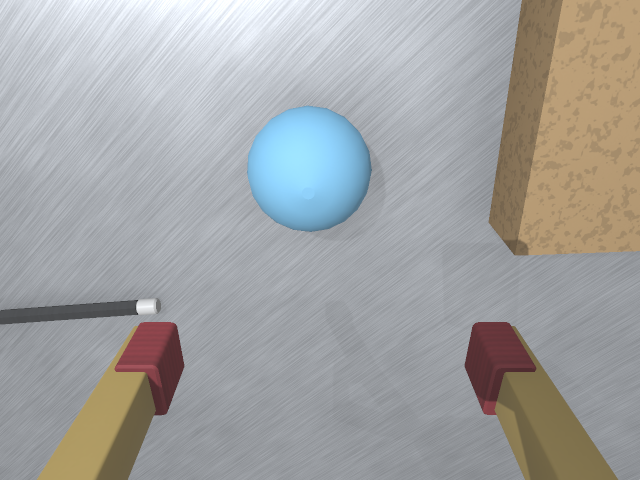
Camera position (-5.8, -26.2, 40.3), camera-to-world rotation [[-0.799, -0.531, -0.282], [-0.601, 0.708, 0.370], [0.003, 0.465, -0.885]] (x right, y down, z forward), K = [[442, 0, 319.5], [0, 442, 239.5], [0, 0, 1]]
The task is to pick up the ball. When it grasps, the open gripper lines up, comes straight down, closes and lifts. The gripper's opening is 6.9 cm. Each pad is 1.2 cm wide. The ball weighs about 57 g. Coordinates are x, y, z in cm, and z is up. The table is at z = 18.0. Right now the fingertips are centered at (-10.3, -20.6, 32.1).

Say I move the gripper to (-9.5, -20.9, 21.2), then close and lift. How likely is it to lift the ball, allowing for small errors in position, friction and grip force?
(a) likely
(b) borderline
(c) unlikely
a

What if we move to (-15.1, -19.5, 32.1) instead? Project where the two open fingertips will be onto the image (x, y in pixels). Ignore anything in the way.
(314, 448) and (560, 448)

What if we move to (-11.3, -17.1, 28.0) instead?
(191, 340) and (383, 340)

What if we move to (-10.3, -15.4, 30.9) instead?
(110, 423) and (334, 423)

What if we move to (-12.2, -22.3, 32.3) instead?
(288, 344) and (582, 344)

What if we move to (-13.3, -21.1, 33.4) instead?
(294, 430) and (596, 429)

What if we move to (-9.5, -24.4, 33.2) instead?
(228, 235) and (605, 236)
